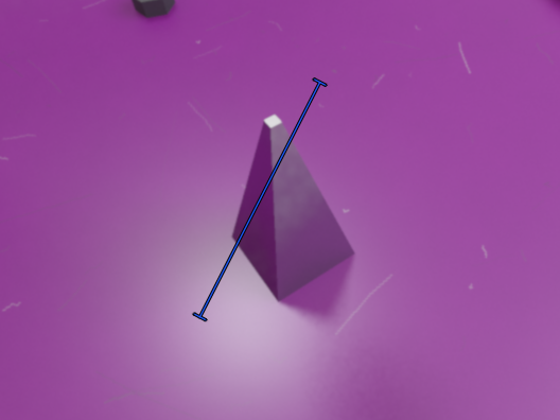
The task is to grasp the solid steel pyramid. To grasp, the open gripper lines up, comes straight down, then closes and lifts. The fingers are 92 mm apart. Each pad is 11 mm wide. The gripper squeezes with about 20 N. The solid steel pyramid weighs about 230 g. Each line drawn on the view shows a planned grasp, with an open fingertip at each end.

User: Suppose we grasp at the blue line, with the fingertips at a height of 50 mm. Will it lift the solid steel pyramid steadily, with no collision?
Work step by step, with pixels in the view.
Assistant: Open fingertips: (199, 316) and (319, 82)
Way in: clear.
The fingers overlap it by 17 mm from their tips.
Width at the pads: 15 mm
Once gripped, the pads press on it about 20° from head-on.
Weight: about 230 g
Center of mass: (288, 217), 0 mm horizontally from the middle of where it's gripped
The pads can hold that.
Answer: Yes
